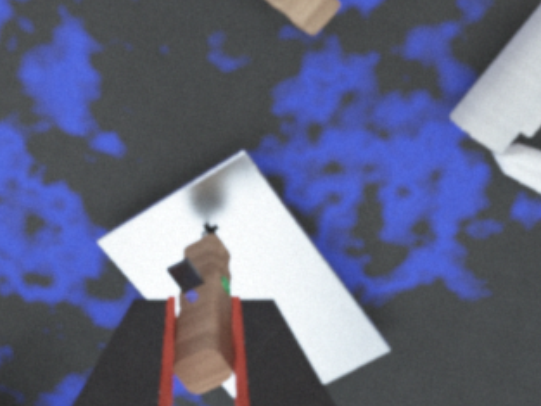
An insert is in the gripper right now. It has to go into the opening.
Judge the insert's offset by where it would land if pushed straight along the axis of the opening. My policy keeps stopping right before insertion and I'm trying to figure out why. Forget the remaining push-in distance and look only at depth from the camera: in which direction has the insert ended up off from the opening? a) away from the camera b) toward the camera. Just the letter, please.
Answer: b
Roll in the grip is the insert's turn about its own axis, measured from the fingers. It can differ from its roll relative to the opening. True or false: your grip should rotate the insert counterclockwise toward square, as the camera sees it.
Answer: False
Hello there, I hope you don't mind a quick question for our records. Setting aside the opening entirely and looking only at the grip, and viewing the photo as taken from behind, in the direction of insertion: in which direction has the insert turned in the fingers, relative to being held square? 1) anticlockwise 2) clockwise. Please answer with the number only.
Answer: 1
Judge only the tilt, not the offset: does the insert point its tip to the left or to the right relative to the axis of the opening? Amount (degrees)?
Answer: 1 deg right
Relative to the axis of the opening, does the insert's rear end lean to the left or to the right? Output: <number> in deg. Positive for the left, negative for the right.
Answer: +1
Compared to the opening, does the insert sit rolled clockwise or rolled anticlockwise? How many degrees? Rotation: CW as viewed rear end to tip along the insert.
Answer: Hard to tell from this view: probably between 15 deg clockwise and 13 deg anticlockwise. A closer look or another angle would help.
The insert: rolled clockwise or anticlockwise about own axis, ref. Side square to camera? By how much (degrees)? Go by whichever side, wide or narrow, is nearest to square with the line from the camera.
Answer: Hard to tell from this view: somewhere between 9 deg anticlockwise and 37 deg anticlockwise. I'd look again from closer, or from another side.
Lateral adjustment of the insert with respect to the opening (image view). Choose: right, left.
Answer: Right
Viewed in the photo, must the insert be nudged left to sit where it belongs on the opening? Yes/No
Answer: No
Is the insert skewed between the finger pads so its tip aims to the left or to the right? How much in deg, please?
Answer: 1 deg right
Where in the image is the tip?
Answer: (207, 237)
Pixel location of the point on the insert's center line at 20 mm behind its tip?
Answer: (205, 291)
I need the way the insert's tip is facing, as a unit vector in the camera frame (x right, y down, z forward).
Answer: [0.03, -0.36, 0.93]
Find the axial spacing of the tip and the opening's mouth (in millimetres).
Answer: 4.2
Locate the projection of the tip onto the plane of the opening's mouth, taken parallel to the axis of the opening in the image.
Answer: (207, 227)
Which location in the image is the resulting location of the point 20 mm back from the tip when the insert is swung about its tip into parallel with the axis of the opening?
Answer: (207, 290)
